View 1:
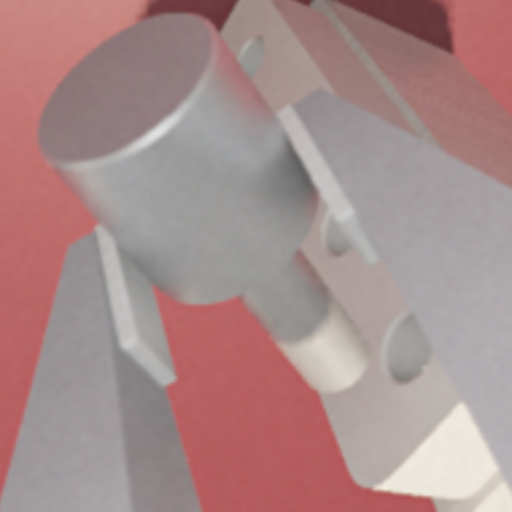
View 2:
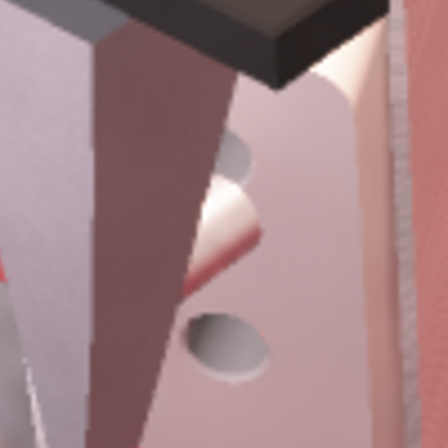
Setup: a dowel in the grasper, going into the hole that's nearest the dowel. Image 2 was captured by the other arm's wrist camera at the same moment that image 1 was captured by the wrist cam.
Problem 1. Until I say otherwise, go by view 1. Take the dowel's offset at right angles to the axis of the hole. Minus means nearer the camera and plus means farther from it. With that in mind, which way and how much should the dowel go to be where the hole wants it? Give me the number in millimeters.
-2.3 mm

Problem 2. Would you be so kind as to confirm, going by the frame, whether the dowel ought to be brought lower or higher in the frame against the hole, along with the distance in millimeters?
Higher, 4.0 mm

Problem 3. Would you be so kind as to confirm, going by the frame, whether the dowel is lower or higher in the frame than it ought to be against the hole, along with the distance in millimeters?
Lower, 4.0 mm

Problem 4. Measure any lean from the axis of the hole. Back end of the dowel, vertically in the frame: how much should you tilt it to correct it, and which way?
22.8°, down

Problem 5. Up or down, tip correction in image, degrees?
Up 22.8°

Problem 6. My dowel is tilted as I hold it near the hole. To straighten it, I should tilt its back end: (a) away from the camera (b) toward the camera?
a
